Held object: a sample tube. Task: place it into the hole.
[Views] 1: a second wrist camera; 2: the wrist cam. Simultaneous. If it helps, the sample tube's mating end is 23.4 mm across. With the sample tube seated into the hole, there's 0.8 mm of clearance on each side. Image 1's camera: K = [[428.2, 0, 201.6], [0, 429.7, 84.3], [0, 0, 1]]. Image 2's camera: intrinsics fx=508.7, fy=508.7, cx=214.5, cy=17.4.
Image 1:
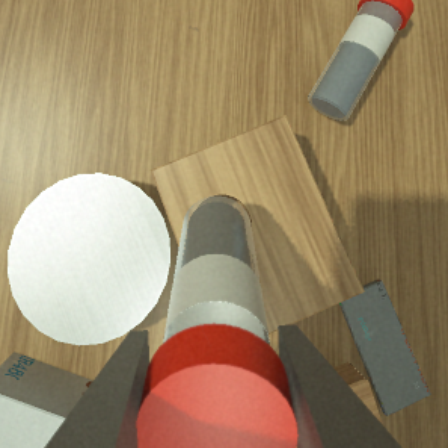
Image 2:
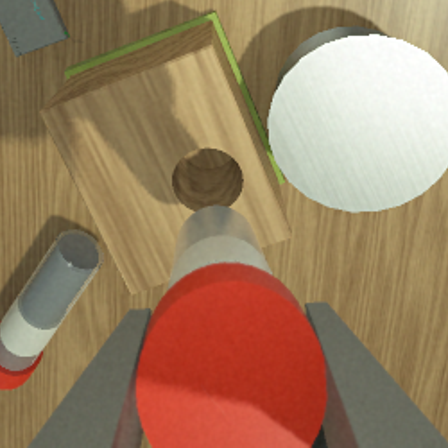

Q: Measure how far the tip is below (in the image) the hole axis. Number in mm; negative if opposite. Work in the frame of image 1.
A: -3.1
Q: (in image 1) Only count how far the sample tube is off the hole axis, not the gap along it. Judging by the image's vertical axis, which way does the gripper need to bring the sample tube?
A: Down
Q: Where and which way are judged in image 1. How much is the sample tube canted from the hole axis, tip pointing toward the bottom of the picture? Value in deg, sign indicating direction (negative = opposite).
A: -21.3
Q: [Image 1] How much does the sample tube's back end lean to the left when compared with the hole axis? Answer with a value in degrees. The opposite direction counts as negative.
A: +1.5
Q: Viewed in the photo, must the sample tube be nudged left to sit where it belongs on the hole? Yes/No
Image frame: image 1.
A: No
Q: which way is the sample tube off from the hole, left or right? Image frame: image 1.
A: left
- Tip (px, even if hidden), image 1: x=216, y=226
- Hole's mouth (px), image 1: x=222, y=225
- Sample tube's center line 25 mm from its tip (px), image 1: x=216, y=269
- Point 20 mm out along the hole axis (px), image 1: x=223, y=231
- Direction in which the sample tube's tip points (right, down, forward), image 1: [0.04, -0.16, 0.99]
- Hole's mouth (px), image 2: x=207, y=181
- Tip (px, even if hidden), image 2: x=216, y=247
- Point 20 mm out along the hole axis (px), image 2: x=207, y=214
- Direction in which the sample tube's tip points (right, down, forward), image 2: [-0.03, 0.17, 0.98]
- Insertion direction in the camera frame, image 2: [0.00, -0.20, 0.98]
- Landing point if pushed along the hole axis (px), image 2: x=215, y=189
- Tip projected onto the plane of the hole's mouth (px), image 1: x=215, y=217
